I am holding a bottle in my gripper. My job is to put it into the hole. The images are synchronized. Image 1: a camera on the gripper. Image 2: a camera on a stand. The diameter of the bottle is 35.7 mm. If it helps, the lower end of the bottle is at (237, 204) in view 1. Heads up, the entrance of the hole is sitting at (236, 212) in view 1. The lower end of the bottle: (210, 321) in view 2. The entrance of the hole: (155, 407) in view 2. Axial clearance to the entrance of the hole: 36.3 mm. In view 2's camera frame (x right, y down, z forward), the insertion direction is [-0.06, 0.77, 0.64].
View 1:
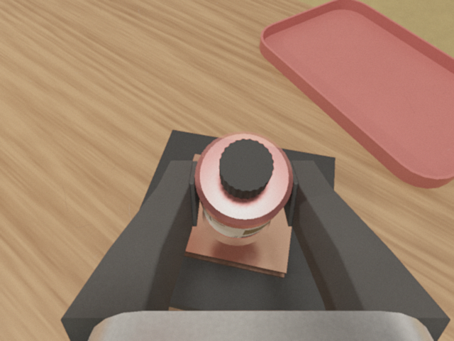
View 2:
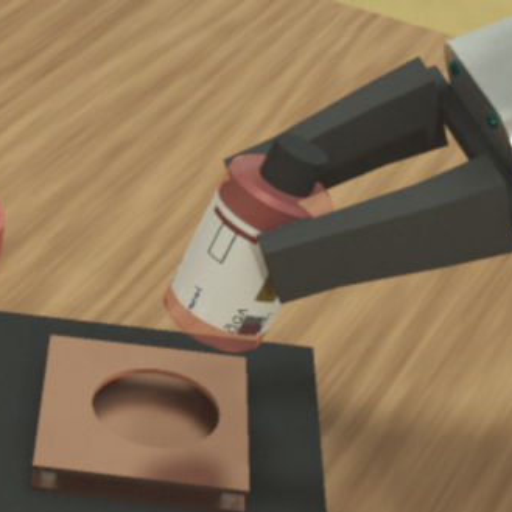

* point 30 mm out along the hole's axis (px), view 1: (238, 188)
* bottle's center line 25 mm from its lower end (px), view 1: (240, 194)
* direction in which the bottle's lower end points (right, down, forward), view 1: [-0.01, 0.29, 0.96]
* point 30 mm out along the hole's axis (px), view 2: (167, 336)
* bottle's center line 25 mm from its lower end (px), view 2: (242, 260)
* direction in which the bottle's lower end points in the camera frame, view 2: [-0.34, 0.75, 0.57]
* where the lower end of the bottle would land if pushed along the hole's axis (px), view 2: (194, 407)
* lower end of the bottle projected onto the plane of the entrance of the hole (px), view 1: (236, 232)
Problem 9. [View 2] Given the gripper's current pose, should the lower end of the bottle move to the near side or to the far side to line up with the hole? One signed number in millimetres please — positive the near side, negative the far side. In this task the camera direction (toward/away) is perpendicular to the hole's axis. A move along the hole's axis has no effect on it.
3.5
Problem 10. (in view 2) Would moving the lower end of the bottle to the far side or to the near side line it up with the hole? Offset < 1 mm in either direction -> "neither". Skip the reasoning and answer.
near side
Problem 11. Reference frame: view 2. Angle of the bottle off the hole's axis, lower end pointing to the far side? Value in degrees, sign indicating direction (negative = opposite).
-5.7
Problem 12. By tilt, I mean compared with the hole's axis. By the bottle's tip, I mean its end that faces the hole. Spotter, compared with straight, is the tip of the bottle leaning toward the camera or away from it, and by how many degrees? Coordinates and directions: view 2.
Toward the camera, 5.7°
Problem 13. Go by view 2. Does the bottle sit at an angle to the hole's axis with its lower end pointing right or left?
left
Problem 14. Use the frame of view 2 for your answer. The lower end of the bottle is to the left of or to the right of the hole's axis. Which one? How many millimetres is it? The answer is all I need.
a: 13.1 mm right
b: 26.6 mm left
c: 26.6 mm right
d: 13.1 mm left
a
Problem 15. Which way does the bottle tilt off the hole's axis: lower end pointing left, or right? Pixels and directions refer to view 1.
left
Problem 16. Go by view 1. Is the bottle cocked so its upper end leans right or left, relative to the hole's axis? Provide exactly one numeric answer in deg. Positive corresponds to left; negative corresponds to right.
-1.7
